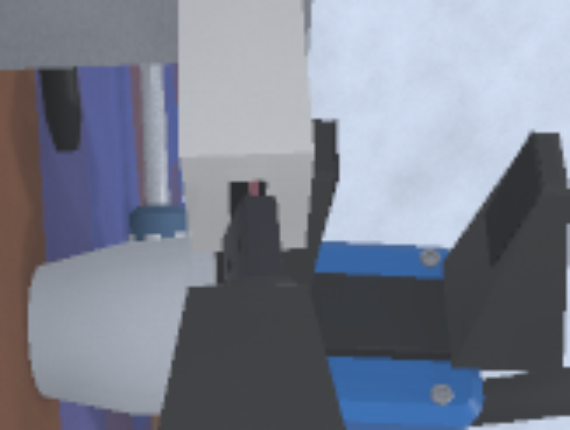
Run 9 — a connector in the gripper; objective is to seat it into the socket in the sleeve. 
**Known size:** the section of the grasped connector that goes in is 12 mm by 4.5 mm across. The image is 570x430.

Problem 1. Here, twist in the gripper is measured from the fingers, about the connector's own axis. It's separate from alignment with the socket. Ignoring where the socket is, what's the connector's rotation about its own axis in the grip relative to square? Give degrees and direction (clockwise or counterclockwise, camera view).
16° clockwise
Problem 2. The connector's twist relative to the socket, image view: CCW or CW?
CW
